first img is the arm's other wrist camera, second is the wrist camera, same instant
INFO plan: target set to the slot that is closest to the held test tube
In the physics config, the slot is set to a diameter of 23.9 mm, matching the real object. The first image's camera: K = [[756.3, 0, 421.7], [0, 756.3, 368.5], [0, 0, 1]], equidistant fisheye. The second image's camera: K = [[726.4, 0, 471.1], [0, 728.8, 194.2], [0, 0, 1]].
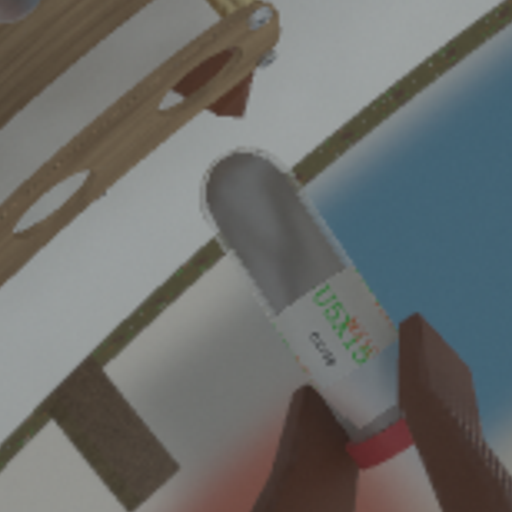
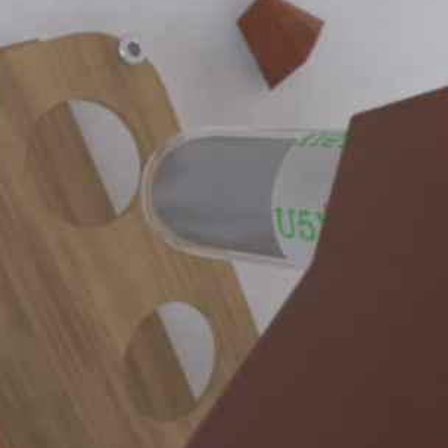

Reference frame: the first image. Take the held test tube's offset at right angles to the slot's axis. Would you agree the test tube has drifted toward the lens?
No
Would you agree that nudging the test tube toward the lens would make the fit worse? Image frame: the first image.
No
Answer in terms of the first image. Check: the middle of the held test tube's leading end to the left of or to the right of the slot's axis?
left
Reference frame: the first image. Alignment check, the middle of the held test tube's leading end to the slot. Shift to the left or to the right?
right
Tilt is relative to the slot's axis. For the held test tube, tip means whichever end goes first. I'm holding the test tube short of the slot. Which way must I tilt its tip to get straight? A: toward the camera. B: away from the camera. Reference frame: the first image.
A
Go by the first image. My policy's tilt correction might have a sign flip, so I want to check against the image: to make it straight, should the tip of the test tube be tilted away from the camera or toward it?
The tip should be tilted toward the camera.
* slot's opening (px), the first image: (200, 82)
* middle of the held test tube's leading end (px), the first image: (222, 157)
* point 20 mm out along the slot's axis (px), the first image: (253, 148)
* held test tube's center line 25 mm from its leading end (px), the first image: (282, 248)
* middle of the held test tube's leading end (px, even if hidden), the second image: (171, 187)
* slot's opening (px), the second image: (90, 163)
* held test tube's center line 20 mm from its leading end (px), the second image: (249, 194)
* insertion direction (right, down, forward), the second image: [-0.87, 0.05, 0.49]
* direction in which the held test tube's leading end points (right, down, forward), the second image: [-0.85, -0.06, 0.52]
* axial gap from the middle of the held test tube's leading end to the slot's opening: 1.68 cm
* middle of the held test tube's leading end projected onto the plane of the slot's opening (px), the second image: (112, 192)
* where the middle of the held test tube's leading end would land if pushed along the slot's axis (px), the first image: (178, 102)
